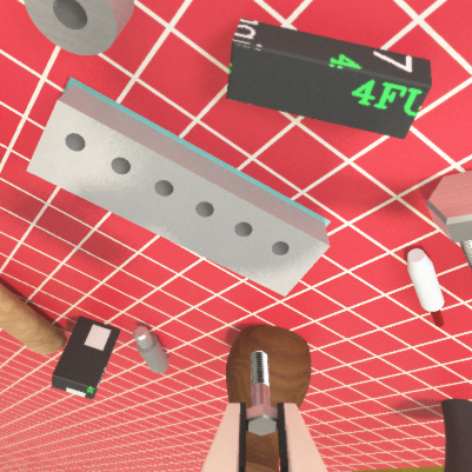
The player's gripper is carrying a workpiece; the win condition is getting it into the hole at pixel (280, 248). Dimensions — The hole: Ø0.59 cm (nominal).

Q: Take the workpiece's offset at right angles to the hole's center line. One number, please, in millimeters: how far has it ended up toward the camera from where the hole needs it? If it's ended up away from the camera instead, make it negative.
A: -10.7 mm
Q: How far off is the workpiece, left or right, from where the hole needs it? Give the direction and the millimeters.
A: 8.2 mm left
